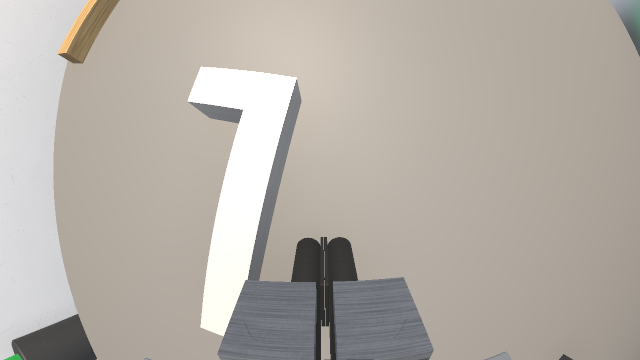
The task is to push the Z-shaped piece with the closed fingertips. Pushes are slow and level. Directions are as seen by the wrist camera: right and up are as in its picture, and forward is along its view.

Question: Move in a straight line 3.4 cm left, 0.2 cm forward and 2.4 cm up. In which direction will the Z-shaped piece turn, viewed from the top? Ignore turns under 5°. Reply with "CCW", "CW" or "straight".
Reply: straight

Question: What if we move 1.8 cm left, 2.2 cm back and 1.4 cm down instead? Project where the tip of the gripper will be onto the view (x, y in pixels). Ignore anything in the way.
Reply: (274, 311)

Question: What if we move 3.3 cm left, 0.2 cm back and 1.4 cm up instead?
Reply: (245, 225)
